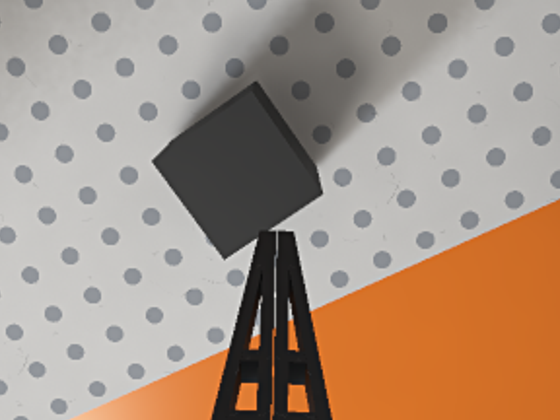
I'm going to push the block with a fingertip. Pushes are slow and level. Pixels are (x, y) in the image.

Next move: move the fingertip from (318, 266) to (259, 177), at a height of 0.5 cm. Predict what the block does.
It slides along with almost no turn.
